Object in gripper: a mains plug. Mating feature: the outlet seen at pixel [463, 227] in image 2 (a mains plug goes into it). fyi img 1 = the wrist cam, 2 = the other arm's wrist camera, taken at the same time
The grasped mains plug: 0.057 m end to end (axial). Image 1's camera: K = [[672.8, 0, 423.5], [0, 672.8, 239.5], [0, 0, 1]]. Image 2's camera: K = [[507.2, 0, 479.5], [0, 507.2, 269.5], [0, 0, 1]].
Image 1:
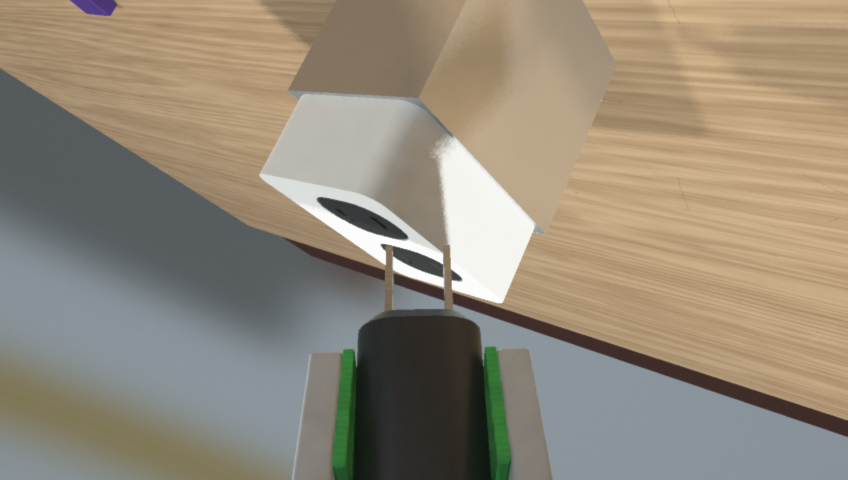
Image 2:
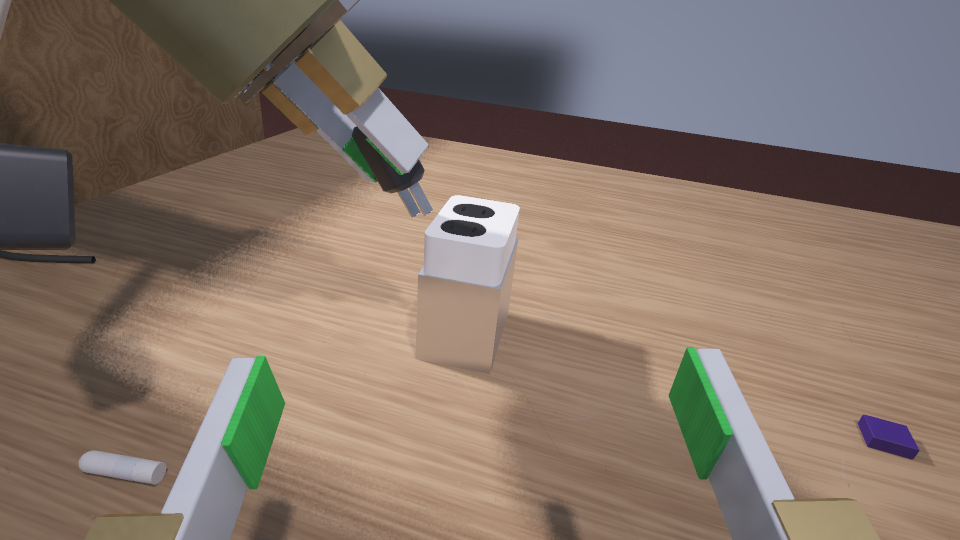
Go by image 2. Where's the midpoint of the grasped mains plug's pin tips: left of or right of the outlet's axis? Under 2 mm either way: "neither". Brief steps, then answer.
Tip at [422, 214], outlet at [463, 227]
Gap along the axis ≈ 5.1 mm
Pushed straight in, it lands at [422, 222]
Its miss has a component of 41.6 px left
Scale that way ≈ 1.77 px/mm
Offset = 41.6 / 1.77 = 23.5 mm
Answer: Left
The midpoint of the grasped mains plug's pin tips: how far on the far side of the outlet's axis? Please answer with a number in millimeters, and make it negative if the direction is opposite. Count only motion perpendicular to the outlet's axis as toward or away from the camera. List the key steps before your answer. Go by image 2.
Image 2: tip at [422, 214], outlet at [463, 227]
Image 1: tip at [417, 251], outlet at [362, 219]
Let g be the gap along the axis, d the offset away from image 2's camera, and s the offset to the right in image 2
s ≈ -23.5 mm
In image 2 it looks 5.7 mm out along the axis: 0.91 g + 0.41 d + 0.02 s = 5.7
In image 1 it looks 14.3 mm across the axis (right is positive): 0.88 d - 0.48 s = 14.3
Solving: g = 5.2 mm, d = 3.4 mm
Answer: 3.4
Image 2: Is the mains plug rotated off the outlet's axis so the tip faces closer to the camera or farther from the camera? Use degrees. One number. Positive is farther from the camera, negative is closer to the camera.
-7
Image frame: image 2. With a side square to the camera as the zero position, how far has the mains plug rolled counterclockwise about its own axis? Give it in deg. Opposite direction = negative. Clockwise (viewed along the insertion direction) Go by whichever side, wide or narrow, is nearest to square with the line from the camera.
32
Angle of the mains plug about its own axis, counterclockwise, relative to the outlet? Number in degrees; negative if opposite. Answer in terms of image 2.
-32
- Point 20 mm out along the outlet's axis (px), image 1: [327, 291]
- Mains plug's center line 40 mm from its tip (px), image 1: [421, 428]
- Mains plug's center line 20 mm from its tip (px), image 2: [405, 182]
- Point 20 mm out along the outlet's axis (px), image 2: [466, 194]
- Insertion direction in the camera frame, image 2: [-0.09, 0.87, 0.48]
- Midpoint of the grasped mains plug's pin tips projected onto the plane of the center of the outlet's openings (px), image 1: [427, 231]
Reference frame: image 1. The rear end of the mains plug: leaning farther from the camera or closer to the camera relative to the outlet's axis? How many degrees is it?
Closer, 24 degrees
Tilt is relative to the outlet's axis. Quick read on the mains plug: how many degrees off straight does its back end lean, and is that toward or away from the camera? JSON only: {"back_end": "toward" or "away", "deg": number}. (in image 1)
{"back_end": "toward", "deg": 24}
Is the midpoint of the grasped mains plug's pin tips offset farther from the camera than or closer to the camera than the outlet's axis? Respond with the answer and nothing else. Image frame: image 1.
Closer
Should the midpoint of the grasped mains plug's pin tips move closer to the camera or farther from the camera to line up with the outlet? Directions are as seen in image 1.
Farther
